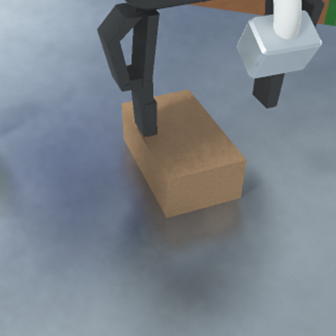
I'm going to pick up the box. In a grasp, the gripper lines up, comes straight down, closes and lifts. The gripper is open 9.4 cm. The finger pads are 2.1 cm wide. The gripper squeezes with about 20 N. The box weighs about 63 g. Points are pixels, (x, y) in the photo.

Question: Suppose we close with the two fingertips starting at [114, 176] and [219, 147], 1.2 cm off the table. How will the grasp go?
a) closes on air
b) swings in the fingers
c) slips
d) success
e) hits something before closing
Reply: d
